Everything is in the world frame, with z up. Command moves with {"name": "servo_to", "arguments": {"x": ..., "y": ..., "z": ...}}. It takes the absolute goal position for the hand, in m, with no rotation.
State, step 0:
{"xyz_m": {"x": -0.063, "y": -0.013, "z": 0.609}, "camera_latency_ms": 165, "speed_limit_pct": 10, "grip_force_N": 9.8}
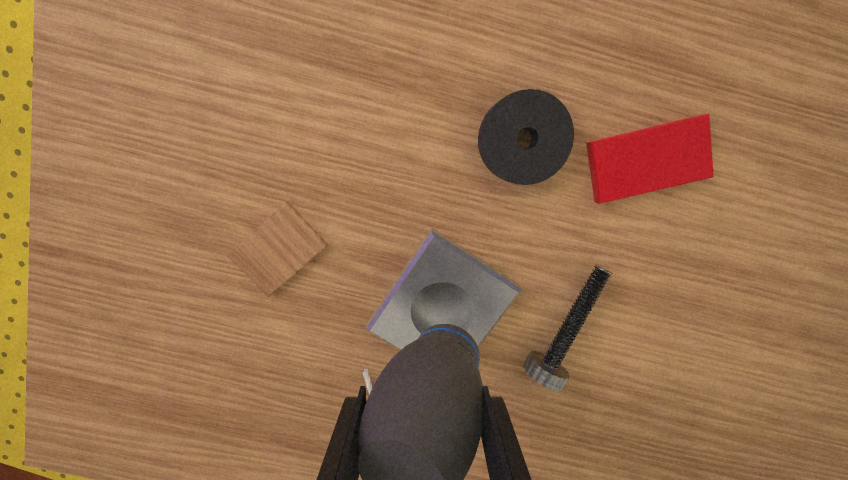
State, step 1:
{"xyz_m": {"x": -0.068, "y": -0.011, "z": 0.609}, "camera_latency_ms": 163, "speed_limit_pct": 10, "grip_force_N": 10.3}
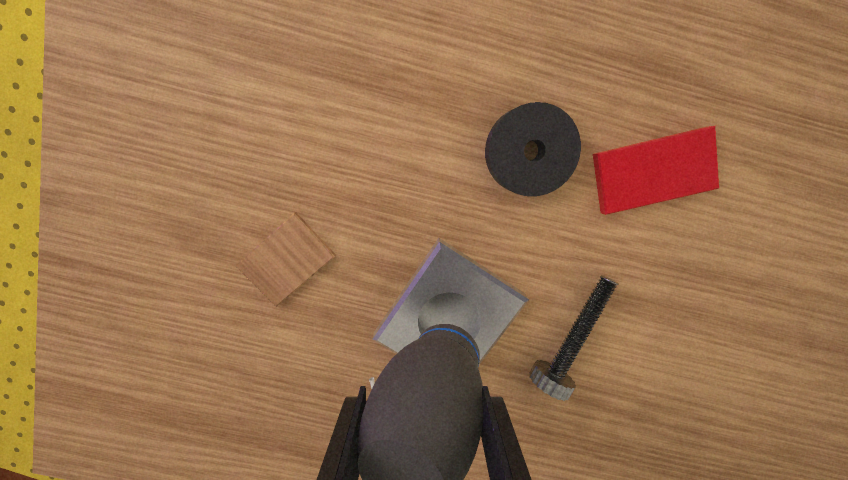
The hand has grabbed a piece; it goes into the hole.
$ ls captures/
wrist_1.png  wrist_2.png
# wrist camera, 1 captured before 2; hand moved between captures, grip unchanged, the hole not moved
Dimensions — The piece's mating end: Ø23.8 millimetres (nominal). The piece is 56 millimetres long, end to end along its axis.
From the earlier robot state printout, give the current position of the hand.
{"x": -0.068, "y": -0.011, "z": 0.609}
